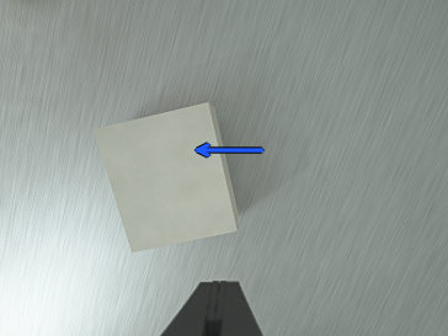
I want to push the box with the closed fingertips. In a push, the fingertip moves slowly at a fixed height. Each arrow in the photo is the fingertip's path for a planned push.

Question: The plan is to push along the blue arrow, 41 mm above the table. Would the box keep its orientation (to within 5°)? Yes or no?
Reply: No
